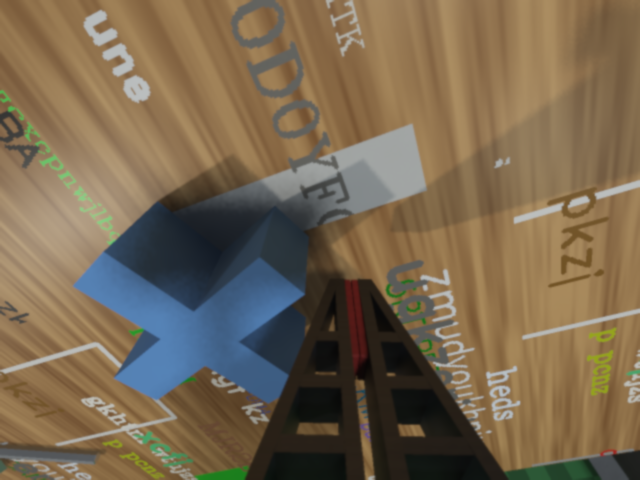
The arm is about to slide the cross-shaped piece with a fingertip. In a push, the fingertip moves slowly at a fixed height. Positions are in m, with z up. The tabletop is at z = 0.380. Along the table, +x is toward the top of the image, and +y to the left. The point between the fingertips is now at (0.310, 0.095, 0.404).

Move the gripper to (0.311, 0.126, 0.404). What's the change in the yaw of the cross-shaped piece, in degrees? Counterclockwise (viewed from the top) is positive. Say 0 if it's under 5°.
22

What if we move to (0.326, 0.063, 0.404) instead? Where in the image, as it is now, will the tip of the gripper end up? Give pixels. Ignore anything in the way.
(466, 245)

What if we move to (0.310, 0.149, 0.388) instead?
(190, 261)

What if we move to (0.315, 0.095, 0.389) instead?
(347, 248)

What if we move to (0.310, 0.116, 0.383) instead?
(287, 252)
